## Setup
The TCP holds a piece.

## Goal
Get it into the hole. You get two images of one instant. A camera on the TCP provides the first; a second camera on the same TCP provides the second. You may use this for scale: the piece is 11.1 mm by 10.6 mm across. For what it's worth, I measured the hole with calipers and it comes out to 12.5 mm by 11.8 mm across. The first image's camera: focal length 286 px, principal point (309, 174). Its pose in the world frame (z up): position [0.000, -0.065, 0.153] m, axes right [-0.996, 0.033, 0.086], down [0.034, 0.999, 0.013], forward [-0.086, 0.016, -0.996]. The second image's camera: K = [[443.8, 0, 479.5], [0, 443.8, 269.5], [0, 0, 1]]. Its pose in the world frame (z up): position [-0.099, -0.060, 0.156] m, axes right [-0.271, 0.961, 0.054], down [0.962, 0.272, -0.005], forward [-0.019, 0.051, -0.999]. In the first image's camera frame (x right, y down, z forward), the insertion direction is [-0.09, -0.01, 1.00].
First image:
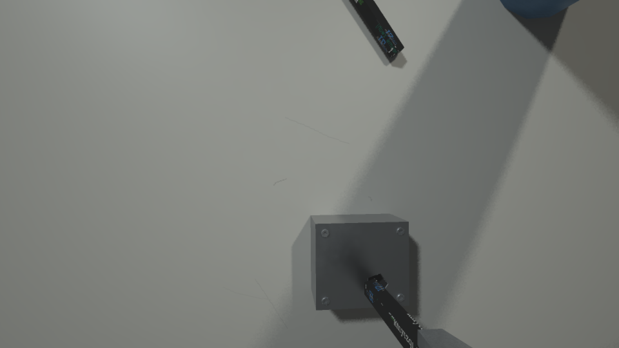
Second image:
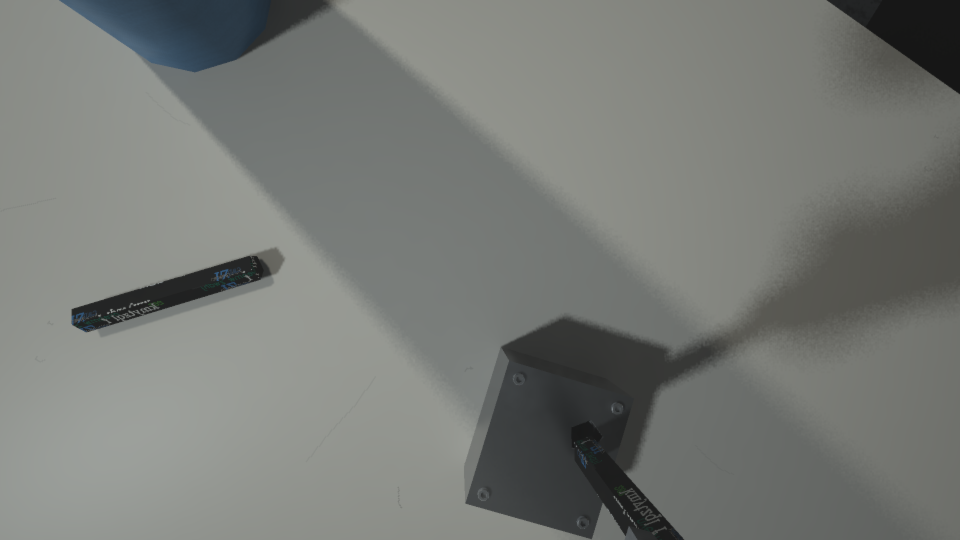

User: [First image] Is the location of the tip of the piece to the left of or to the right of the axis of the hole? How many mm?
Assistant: left, 3.9 mm

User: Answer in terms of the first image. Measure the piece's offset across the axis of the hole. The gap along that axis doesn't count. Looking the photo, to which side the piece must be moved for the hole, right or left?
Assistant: Right

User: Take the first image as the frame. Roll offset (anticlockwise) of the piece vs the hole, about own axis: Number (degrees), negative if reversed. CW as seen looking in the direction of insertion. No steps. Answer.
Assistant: 0

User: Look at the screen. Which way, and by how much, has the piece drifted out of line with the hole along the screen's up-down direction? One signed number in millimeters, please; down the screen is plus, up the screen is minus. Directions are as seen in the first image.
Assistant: +0.8 mm

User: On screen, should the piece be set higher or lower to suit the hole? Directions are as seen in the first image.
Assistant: higher
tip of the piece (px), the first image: (372, 287)
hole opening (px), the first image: (377, 284)
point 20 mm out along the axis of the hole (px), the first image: (389, 299)
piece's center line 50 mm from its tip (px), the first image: (412, 335)
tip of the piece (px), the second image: (586, 450)
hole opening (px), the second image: (585, 437)
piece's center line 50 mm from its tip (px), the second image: (641, 520)
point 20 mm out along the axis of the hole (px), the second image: (603, 459)
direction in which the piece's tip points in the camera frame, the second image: [-0.05, 0.04, 1.00]
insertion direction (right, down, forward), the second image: [-0.05, 0.00, 1.00]
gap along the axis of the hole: 2.5 mm
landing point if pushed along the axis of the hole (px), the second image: (584, 447)
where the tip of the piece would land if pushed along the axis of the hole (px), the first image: (370, 285)

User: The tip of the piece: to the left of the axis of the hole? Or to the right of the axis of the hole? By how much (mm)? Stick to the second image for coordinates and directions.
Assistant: left, 0.4 mm

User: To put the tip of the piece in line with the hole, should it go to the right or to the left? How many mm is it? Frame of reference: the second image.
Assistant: right, 0.4 mm
